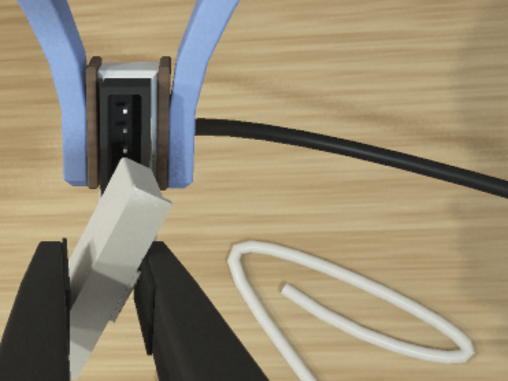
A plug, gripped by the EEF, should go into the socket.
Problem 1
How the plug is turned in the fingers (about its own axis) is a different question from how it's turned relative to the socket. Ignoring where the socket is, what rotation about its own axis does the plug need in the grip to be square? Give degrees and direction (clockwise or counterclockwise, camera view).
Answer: 25° counterclockwise
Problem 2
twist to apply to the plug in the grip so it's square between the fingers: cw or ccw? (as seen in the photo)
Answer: ccw
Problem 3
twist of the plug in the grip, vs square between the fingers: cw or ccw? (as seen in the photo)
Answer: cw
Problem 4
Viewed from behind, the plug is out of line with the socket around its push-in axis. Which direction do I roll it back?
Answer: Counterclockwise
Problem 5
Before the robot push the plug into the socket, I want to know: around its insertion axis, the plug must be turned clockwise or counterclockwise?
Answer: Counterclockwise
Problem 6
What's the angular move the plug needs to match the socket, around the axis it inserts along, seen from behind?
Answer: 27 degrees counterclockwise
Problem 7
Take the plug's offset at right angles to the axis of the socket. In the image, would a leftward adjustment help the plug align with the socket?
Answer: No
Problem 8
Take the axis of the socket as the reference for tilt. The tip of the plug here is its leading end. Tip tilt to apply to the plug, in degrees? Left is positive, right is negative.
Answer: -9°
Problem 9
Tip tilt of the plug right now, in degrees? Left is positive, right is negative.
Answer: +9°
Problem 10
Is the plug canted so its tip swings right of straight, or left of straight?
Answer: Left
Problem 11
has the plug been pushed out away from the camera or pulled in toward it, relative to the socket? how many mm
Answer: pushed out away from the camera, 10.8 mm
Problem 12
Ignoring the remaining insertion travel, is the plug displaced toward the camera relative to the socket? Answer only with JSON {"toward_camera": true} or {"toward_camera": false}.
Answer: {"toward_camera": false}
